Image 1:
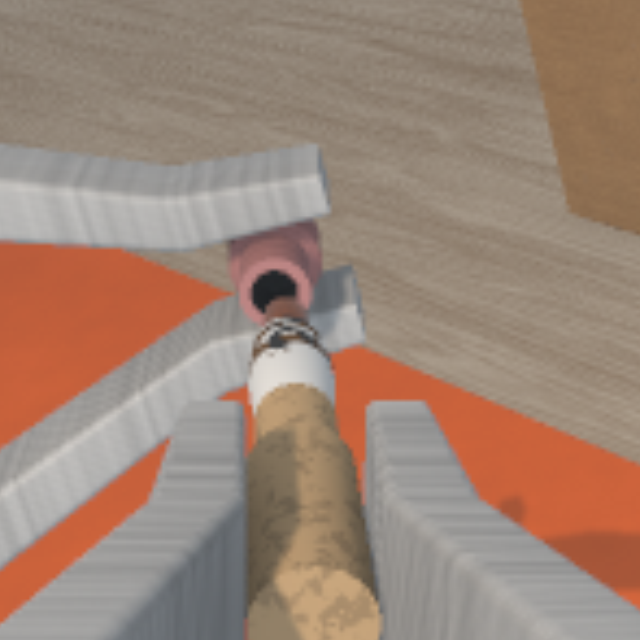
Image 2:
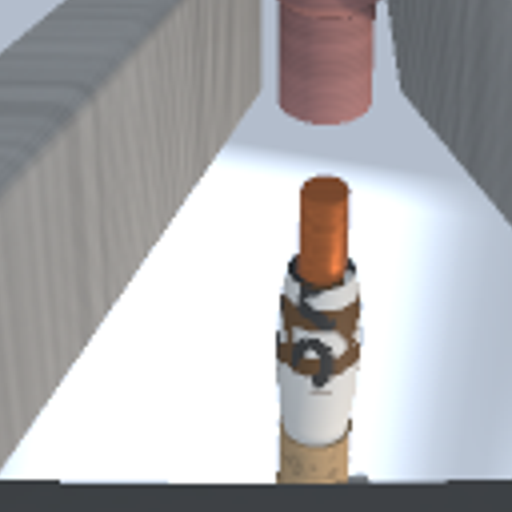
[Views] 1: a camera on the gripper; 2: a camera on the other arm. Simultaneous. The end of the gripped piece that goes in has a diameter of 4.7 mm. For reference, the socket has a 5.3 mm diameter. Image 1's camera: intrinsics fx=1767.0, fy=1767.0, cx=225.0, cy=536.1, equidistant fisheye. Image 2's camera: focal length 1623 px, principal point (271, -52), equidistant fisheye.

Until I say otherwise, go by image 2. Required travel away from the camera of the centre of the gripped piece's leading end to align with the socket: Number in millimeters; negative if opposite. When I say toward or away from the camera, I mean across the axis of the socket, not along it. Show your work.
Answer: Image 2: leading end at (325, 189), socket at (324, 99)
Image 1: leading end at (285, 317), socket at (274, 293)
Let g be the gap along the axis, d the offset away from image 2's camera, and s the offset to the right in image 2
s ≈ 0.3 mm
In image 2 it looks 8.2 mm out along the axis: 0.85 g - 0.53 d = 8.2
In image 1 it looks 1.2 mm across the axis (right is positive): 0.95 d - 0.32 s = 1.2
Solving: g = 10.5 mm, d = 1.4 mm
Answer: -1.4
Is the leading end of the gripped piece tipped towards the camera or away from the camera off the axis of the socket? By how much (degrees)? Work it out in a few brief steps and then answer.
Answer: Leading end at (325, 189)
30 mm back along its center line: (315, 424)
If it were straight, that would be at (318, 429)
The difference has a component of 4.4 px away from the camera
At about 6.66 px/mm, that's 4.4 / 6.66 = 0.7 mm
Its tail end leans asin(0.7 / 30) = 1° that way, so its leading end points towards the camera
Answer: towards, 1°
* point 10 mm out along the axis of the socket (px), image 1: (274, 321)
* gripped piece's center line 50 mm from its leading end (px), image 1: (304, 515)
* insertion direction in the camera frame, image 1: [0.03, -0.43, 0.90]
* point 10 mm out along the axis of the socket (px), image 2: (322, 193)
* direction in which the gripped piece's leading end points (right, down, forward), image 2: [0.02, -0.88, -0.47]
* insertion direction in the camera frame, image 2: [0.00, -0.89, -0.45]
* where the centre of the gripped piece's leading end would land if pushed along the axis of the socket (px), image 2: (328, 91)
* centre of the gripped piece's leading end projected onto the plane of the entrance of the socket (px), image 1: (285, 287)
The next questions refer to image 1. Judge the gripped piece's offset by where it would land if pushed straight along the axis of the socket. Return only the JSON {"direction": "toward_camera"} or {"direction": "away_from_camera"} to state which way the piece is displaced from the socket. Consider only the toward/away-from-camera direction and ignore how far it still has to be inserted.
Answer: {"direction": "toward_camera"}
